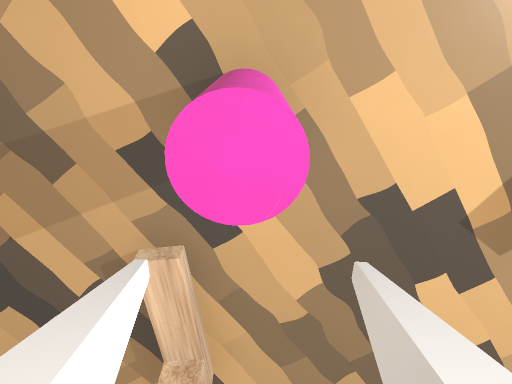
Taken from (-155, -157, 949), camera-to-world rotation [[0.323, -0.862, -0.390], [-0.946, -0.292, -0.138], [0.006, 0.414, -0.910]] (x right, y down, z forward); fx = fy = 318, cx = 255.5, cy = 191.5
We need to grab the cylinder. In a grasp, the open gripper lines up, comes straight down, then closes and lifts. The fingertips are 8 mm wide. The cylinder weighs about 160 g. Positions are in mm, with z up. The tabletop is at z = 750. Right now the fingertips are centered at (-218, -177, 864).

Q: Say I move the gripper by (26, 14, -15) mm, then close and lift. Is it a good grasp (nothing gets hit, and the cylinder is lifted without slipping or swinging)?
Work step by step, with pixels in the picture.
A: Open fingertips: (136, 166) and (337, 169)
Their height above the table: 99 mm
Way in: clear.
Between the pads: nothing. They close 2 mm short of it.
Answer: No.

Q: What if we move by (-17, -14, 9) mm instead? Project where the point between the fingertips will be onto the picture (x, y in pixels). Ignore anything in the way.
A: (275, 336)

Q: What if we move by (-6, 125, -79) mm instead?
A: (14, 116)

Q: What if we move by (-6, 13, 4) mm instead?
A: (207, 279)

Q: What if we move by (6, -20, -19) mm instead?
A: (306, 238)

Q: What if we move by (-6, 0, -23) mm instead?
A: (247, 243)

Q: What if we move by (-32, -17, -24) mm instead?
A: (265, 299)

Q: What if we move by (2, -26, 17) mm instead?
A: (337, 323)

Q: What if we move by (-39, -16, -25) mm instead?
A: (257, 307)
